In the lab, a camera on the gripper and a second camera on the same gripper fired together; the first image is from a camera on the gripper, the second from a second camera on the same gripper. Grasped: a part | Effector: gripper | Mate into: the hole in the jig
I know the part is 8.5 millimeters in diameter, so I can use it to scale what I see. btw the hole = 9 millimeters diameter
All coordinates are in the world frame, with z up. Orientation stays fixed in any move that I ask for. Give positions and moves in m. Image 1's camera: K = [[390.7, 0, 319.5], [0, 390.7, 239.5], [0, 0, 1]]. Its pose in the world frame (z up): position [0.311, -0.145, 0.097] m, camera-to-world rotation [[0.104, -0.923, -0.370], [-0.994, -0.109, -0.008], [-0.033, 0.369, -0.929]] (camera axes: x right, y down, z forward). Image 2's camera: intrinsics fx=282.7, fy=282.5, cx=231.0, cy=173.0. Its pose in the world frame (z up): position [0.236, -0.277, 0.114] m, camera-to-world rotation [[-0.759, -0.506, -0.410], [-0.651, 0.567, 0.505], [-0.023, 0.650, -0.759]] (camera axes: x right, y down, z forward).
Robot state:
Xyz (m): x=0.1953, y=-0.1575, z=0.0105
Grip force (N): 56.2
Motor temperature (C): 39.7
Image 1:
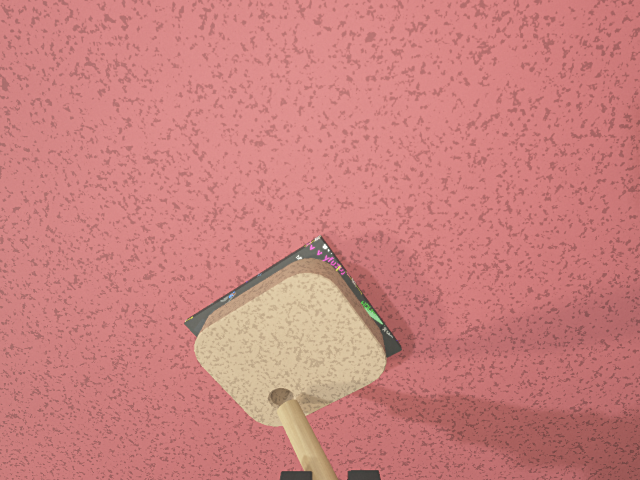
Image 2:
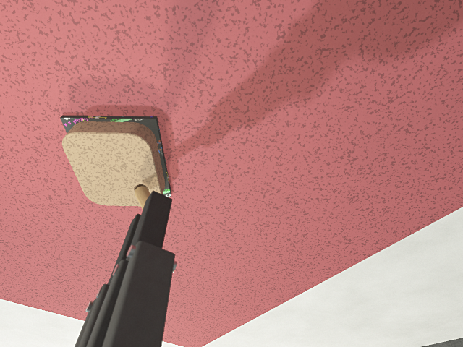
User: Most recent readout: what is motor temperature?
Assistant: 39.7 C
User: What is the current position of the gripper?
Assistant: x=0.1953, y=-0.1575, z=0.0105
